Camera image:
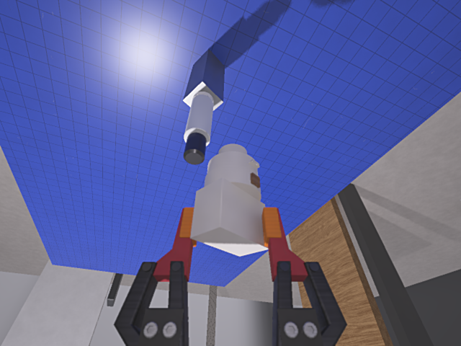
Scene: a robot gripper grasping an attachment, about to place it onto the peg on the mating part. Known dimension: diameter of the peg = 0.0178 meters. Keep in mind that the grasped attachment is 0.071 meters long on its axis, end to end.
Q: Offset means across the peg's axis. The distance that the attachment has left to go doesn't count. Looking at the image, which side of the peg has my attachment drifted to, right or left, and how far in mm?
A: Right, 31 mm
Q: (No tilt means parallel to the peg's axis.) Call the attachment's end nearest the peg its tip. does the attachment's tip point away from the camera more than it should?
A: no
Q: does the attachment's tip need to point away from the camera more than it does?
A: yes
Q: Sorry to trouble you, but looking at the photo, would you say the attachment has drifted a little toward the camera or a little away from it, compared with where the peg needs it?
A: toward
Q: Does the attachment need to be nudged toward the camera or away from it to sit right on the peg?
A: Away from it
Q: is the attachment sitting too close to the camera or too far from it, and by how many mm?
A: too close to the camera, 13 mm
